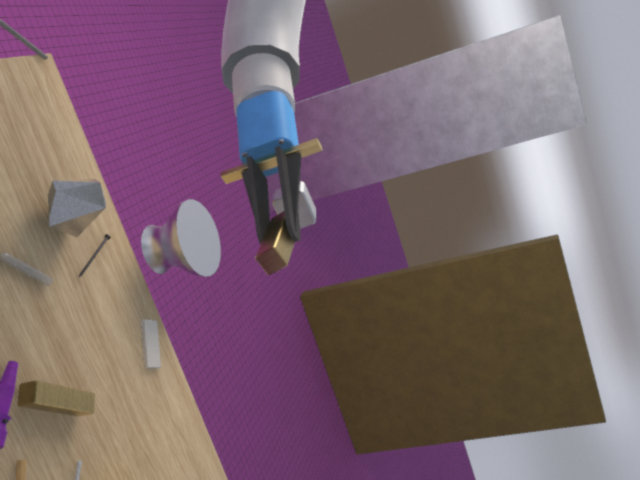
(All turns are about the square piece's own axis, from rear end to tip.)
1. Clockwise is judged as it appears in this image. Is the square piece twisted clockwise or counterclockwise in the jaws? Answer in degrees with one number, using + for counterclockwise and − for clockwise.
13.2
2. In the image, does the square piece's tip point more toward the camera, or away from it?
toward
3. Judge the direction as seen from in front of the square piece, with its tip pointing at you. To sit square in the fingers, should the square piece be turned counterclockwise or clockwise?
clockwise
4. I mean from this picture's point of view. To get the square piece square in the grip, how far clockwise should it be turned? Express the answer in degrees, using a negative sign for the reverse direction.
13.2
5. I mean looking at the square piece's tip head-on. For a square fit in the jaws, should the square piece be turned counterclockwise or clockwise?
clockwise
